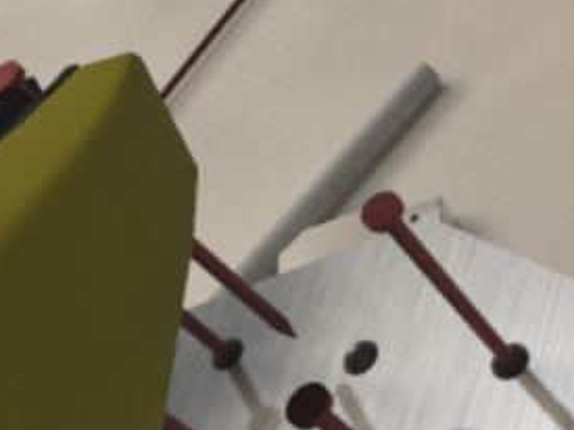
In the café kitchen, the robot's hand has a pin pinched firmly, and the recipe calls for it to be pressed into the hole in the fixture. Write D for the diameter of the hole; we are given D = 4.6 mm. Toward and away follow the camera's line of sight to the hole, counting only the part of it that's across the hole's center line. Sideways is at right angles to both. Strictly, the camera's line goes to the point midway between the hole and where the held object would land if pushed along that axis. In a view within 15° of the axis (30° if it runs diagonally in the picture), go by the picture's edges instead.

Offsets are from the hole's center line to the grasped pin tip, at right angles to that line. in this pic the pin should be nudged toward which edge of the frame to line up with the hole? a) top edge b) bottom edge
a
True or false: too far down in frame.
True
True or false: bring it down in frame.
False
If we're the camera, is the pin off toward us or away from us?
away from us
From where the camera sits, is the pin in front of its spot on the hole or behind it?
behind
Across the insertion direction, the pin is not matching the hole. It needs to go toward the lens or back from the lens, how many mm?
Toward the lens, 3.0 mm.
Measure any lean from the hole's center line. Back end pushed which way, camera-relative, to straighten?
Toward the camera.
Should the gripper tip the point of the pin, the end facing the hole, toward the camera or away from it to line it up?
Away from it
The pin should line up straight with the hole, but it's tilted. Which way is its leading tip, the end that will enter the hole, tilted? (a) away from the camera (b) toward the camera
b
